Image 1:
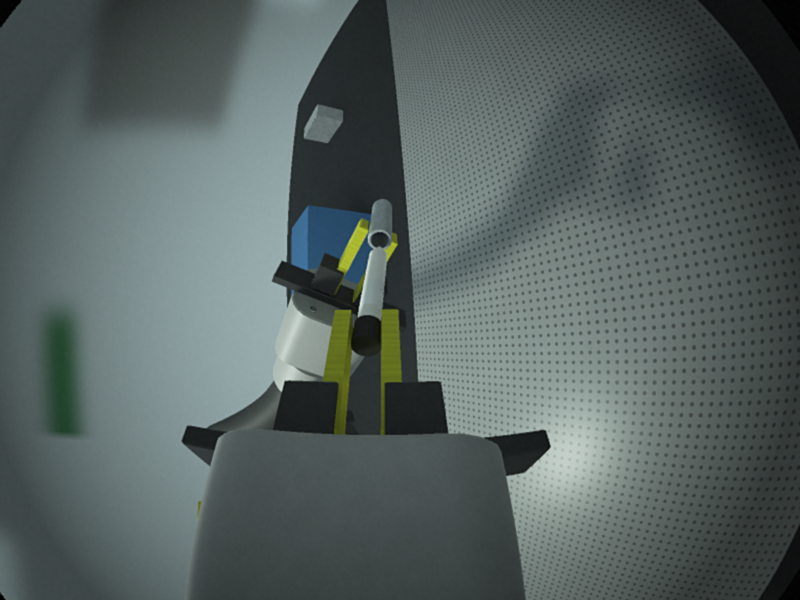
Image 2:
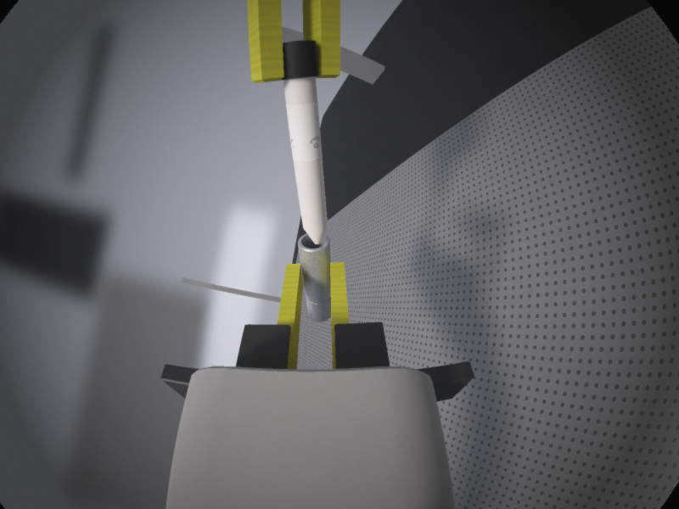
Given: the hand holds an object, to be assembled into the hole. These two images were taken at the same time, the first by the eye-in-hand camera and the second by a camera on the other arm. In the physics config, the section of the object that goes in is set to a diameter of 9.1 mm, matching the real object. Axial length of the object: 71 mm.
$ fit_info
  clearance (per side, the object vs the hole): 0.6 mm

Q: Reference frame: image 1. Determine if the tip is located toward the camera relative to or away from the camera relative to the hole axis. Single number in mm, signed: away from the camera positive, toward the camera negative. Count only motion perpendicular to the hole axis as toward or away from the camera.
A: 4.0

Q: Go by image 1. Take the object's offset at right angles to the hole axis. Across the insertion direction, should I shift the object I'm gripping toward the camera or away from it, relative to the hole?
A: I should shift it toward the camera.

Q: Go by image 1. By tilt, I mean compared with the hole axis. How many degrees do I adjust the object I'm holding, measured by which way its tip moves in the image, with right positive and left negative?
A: -2°

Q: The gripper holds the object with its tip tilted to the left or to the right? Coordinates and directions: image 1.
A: The tip is tilted to the right.
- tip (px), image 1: [379, 248]
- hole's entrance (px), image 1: [379, 240]
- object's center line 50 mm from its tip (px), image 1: [370, 308]
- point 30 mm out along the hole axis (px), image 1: [377, 270]
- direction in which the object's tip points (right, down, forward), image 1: [0.04, -0.65, 0.76]
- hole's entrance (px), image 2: [313, 240]
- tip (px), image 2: [317, 242]
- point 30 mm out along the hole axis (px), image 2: [308, 171]
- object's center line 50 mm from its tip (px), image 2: [302, 110]
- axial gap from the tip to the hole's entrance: 1.8 mm
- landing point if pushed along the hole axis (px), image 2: [317, 246]
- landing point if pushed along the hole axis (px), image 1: [379, 246]
